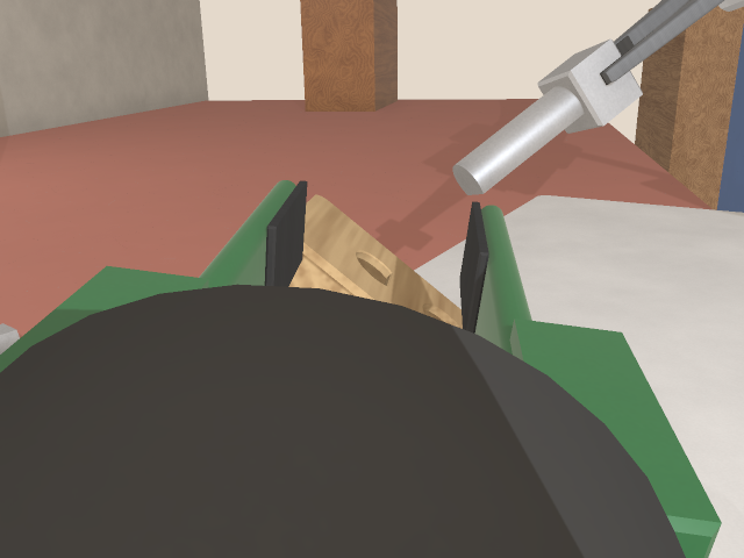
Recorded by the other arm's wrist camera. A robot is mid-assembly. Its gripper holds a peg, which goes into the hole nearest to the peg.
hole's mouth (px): [377, 268]
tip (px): [468, 183]
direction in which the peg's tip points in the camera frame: [-0.77, 0.62, -0.16]
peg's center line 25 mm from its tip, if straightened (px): [525, 118]
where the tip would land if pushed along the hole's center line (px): [391, 271]

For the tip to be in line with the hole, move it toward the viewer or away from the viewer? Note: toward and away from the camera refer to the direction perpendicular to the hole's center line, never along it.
toward

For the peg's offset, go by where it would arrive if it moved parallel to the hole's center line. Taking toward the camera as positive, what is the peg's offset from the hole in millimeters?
-7.8 mm

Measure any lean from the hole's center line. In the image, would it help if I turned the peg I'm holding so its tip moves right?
Yes

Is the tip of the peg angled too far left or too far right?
Too far left

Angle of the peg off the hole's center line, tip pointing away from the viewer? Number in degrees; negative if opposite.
-29

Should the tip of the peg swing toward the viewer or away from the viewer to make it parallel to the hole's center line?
away
